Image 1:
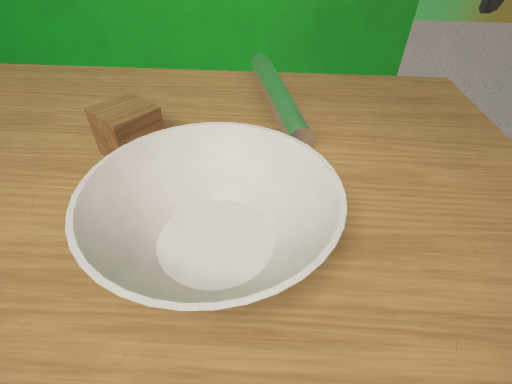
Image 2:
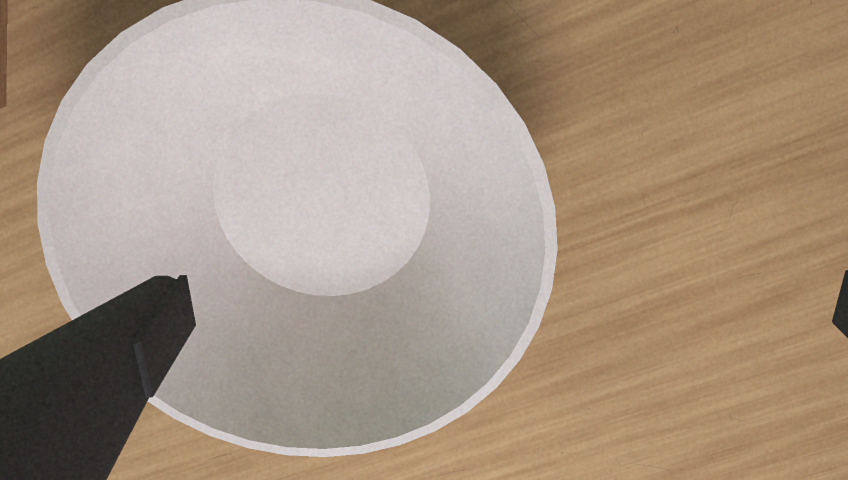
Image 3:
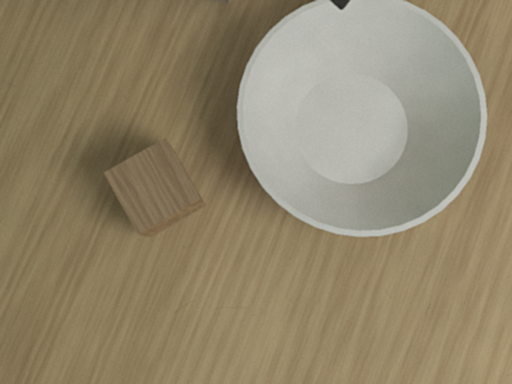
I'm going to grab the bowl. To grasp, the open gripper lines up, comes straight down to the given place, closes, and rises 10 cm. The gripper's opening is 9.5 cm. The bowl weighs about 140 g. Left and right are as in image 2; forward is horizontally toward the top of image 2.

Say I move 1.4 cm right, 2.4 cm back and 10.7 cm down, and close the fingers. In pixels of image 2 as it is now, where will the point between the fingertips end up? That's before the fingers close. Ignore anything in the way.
[519, 191]

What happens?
It swings in the fingers, since they grip too far from its center of mass.

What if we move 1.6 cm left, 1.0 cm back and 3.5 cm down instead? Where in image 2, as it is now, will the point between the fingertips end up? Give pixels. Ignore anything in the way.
[409, 254]

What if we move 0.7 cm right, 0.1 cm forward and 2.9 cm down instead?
[536, 214]

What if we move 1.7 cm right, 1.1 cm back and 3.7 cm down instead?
[573, 257]

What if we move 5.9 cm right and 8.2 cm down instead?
[714, 139]

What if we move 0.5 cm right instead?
[544, 298]

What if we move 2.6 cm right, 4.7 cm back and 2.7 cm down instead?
[612, 430]
